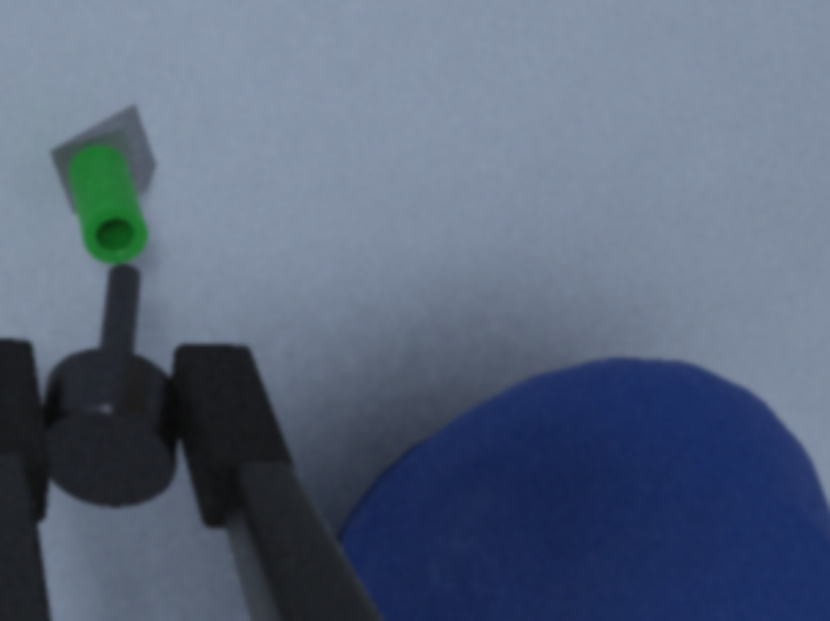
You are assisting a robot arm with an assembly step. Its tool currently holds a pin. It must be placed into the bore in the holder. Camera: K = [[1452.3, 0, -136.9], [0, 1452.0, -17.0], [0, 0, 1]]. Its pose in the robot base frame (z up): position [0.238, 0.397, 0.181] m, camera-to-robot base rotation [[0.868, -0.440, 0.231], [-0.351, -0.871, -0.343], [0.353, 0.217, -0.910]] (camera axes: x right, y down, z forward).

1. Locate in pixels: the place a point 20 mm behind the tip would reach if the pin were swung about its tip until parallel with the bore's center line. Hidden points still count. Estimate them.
(151, 376)

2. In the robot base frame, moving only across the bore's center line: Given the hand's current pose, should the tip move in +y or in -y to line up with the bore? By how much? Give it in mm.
0.6 mm +y

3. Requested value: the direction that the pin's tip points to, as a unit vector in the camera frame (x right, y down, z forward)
[0.22, -0.48, 0.85]

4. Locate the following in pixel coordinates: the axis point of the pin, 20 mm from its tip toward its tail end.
(112, 392)

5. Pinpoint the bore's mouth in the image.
(115, 236)

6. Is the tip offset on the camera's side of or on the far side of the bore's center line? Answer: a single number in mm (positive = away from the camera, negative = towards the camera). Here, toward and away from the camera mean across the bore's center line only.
0.6

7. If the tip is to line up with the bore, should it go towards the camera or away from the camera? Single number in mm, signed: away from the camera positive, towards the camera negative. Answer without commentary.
-0.6

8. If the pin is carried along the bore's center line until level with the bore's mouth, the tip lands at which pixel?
(115, 240)

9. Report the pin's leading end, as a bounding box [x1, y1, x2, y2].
[107, 263, 141, 290]

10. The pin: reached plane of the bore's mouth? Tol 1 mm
no

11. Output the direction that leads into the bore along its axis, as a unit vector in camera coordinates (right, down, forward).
[0.02, -0.37, 0.93]

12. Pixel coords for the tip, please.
(124, 276)

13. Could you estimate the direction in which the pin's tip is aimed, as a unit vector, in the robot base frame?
[0.60, 0.05, -0.80]

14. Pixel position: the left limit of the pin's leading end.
(107, 278)

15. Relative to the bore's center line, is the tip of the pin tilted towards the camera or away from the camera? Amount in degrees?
3.9 degrees towards

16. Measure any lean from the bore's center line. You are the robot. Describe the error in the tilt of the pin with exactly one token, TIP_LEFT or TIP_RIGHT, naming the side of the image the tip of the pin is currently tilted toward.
TIP_RIGHT

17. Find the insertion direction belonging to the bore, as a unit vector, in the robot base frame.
[0.40, 0.00, -0.92]
